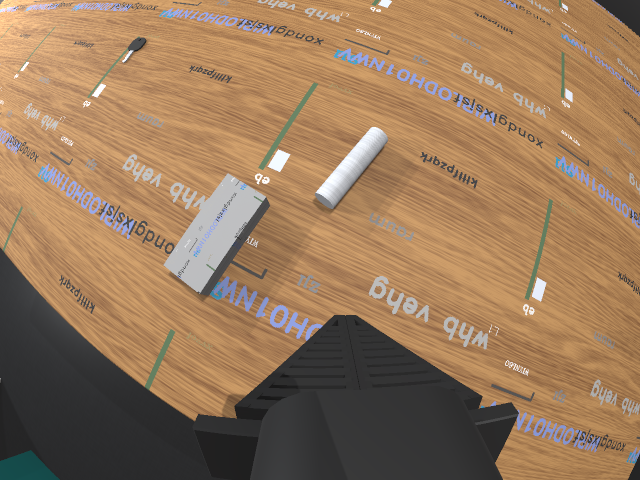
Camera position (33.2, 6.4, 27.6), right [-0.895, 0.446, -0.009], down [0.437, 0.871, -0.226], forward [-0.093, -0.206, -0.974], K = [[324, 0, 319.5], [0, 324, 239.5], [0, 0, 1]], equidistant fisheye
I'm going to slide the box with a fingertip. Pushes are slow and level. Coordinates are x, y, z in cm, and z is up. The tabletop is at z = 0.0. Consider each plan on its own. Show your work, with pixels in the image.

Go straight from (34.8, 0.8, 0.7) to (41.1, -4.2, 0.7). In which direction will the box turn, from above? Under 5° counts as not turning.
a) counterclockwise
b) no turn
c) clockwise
Center of mass: (217, 234)
Path: (276, 262) to (192, 243)
Looking along the push, its line passes 1.2 cm left of the center of mass.
Pushing on the left turns it clockwise.
Answer: c

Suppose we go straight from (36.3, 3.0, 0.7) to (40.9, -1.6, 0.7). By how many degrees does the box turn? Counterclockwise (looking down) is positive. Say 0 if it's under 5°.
Center of mass: (217, 234)
Path: (272, 293) to (204, 268)
Looking along the push, its line passes 3.2 cm left of the center of mass.
Pushing on the left turns it clockwise.
Answer: -22

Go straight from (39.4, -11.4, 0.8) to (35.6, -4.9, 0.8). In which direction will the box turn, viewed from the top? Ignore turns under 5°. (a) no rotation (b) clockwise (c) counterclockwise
Center of mass: (217, 234)
Path: (184, 171) to (242, 209)
Looking along the push, its line passes 3.1 cm left of the center of mass.
Pushing on the left turns it clockwise.
Answer: b

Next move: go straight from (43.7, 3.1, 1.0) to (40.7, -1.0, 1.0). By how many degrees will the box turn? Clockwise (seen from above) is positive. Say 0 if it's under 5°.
Center of mass: (217, 234)
Path: (196, 330) to (207, 272)
Looking along the push, its line passes 0.1 cm left of the center of mass.
That leaves almost no lever to turn it.
Answer: 0
